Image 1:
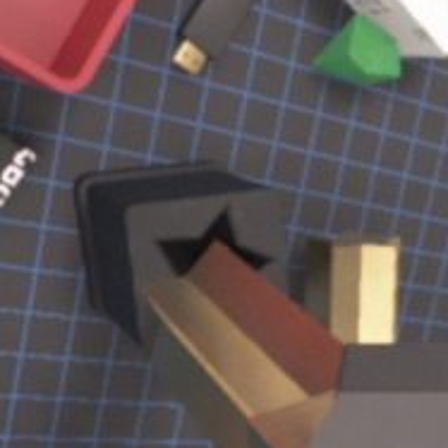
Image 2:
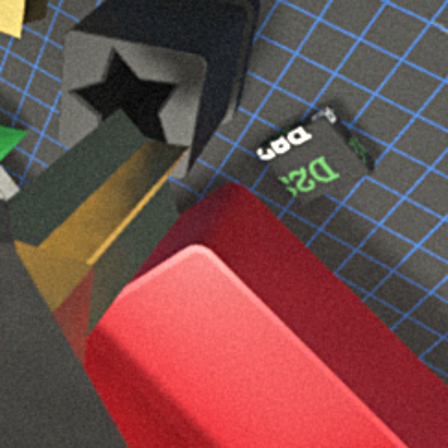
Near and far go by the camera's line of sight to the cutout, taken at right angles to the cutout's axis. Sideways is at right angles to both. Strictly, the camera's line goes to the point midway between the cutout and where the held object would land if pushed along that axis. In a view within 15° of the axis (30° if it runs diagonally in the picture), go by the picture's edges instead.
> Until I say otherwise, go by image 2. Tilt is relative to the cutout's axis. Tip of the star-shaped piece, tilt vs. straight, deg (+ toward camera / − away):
-6°
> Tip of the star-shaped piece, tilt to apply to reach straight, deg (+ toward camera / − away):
6°
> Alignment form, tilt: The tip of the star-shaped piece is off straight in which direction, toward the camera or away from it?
The tip is off straight by 6° away from the camera.
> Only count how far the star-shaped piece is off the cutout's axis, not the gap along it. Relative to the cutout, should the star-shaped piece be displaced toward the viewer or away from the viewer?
Away from the viewer
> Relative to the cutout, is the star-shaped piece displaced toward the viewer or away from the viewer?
Toward the viewer
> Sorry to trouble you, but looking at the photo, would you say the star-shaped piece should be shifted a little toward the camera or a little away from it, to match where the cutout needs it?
away
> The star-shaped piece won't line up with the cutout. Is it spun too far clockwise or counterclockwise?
It's spun 3° too far counterclockwise.
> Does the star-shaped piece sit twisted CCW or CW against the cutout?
It sits twisted 3° CCW.
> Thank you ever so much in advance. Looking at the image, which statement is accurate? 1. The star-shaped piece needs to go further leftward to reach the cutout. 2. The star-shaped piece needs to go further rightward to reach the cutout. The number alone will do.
1
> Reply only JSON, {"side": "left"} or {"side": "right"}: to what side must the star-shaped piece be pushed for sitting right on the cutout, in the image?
{"side": "left"}
